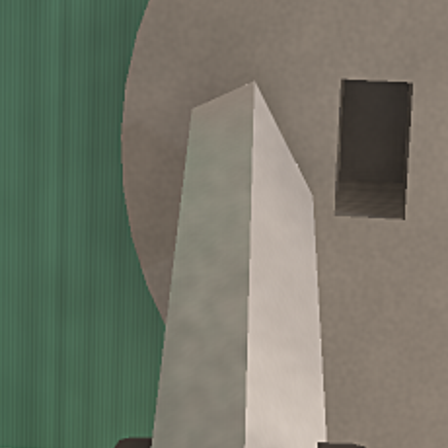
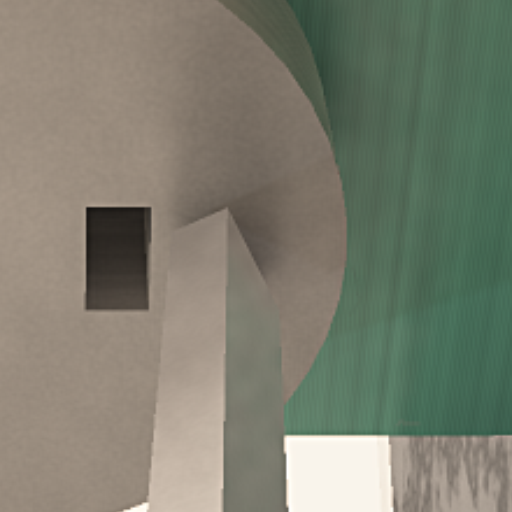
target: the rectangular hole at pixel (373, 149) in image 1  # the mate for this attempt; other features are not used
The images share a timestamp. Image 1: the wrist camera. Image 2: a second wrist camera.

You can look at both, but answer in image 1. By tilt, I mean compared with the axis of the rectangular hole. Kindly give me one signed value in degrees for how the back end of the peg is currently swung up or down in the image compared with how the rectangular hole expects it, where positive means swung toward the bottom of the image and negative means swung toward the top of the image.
+12°
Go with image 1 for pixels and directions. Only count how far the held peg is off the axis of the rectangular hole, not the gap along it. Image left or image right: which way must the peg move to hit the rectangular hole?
Image right
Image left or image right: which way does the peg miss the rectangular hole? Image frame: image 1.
Image left
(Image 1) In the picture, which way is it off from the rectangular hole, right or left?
left
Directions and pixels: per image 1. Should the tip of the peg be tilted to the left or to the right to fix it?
The tip should be tilted to the right.
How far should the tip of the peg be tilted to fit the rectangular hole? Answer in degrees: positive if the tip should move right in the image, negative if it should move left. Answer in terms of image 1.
+4°
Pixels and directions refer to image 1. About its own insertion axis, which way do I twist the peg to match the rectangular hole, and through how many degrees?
Clockwise, through 27 degrees.
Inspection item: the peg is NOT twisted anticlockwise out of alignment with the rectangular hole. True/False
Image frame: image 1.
False
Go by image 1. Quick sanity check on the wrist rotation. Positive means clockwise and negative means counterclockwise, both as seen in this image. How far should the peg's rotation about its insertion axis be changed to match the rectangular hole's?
27°
